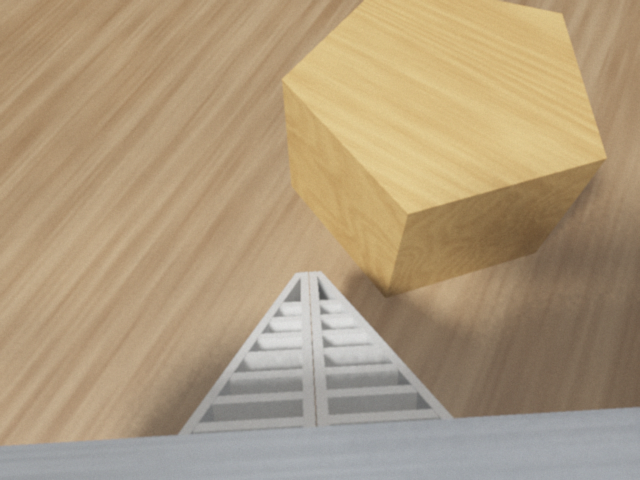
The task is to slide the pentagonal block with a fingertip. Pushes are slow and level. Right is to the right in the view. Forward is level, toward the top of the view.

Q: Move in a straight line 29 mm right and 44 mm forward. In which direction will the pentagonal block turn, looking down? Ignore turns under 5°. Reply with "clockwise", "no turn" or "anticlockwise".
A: no turn
